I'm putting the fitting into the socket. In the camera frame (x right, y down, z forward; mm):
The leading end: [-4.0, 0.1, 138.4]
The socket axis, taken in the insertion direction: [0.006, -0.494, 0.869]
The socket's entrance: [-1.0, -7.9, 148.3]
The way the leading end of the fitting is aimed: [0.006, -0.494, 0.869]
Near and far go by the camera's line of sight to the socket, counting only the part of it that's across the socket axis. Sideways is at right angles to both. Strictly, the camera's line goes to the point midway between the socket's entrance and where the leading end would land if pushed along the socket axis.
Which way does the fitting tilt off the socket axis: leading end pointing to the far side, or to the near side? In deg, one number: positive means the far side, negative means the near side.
0
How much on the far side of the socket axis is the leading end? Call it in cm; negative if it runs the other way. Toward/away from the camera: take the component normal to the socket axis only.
0.22
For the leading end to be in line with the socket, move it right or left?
Right
